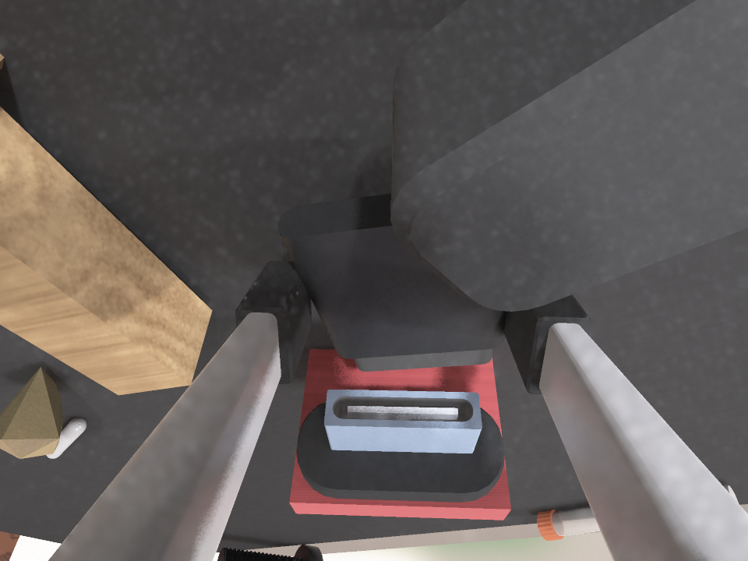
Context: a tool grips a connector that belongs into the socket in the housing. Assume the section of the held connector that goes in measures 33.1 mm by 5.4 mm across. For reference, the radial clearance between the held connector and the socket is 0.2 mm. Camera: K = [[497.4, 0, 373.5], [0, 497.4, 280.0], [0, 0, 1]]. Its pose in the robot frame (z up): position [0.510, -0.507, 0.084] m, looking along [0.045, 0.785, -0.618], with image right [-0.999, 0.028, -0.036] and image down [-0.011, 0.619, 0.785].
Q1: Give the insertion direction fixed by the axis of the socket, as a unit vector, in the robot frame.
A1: [0.00, 1.00, 0.00]

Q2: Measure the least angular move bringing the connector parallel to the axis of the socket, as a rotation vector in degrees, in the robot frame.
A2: [-2, 0, -10]

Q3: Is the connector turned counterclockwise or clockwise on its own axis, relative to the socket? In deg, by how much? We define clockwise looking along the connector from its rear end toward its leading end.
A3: 0°

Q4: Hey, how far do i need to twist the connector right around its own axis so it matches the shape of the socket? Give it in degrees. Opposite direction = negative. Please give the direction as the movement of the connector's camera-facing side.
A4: 0

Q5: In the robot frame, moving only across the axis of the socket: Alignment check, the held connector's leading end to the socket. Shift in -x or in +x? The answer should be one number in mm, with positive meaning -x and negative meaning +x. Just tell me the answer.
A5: -5

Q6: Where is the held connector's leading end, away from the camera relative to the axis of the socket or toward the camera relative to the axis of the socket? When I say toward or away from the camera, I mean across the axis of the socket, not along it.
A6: away

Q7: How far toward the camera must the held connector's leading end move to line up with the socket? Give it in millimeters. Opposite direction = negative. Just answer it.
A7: 11

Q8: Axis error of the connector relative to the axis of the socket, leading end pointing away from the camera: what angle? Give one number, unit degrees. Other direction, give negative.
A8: -1

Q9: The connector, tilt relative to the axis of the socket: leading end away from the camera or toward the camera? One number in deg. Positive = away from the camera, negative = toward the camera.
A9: -1

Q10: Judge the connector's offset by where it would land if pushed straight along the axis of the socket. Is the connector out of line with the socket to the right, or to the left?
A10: right

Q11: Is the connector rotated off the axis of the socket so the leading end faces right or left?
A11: right

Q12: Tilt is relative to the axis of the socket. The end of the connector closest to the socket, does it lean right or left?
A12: It leans right.

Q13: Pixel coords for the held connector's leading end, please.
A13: (423, 358)

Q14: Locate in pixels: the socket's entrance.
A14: (402, 408)

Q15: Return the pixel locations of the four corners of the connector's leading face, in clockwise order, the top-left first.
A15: (358, 354), (490, 344), (492, 364), (357, 372)

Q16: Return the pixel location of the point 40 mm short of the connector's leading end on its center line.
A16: (394, 246)

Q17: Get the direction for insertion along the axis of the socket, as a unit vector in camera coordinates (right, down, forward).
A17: [0.03, 0.62, 0.78]

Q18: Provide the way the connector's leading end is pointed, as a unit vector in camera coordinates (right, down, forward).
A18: [0.20, 0.64, 0.74]

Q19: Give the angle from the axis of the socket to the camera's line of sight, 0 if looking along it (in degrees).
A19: 24°

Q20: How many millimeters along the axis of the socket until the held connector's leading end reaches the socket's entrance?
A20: 5 mm

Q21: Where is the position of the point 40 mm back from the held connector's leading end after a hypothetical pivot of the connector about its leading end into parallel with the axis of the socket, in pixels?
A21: (433, 249)

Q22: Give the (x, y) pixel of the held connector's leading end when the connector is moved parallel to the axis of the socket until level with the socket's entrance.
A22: (422, 368)

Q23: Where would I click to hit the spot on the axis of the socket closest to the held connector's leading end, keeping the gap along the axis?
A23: (402, 399)
